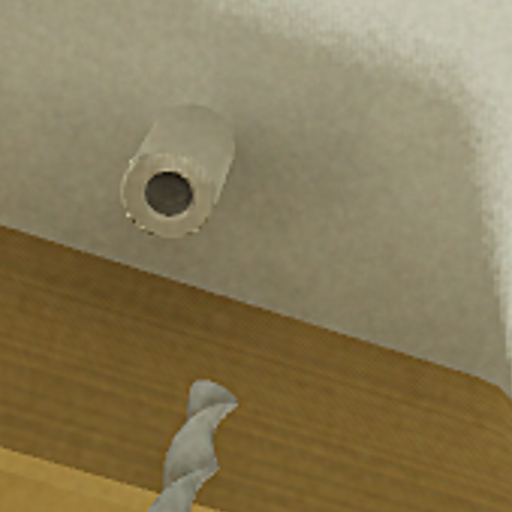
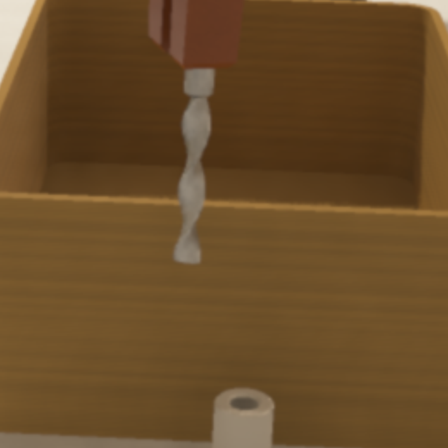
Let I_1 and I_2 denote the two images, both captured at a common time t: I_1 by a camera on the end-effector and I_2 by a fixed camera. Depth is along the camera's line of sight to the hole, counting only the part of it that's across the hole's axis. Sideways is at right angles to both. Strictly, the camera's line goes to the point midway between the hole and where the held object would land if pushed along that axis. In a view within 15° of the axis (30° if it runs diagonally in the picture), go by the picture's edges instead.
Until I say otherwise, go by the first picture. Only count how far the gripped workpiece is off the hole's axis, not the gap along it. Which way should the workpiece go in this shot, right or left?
It should go left.
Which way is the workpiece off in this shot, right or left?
It's off to the right.
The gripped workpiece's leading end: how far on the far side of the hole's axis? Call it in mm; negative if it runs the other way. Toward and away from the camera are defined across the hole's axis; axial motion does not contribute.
10.2
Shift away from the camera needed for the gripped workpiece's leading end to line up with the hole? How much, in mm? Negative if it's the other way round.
-10.2
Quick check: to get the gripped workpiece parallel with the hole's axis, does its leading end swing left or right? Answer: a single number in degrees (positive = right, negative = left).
-2
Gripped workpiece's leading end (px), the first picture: (215, 394)
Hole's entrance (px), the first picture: (167, 195)
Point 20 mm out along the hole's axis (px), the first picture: (138, 258)
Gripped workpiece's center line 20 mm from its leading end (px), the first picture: (181, 496)
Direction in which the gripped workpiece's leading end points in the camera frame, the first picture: [-0.01, -0.38, 0.93]
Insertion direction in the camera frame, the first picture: [-0.04, -0.36, 0.93]
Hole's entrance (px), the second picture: (244, 401)
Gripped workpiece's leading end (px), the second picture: (186, 260)
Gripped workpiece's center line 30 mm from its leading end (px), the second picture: (197, 106)
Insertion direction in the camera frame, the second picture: [-0.03, 0.90, 0.44]
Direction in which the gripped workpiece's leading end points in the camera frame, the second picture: [-0.06, 0.91, 0.42]
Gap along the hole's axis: 23.7 mm
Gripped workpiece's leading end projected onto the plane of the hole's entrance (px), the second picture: (182, 372)
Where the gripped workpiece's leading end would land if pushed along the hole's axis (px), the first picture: (239, 304)
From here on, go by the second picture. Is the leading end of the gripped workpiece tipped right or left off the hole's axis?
Left
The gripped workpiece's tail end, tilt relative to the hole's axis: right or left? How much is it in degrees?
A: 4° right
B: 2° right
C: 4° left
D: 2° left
B
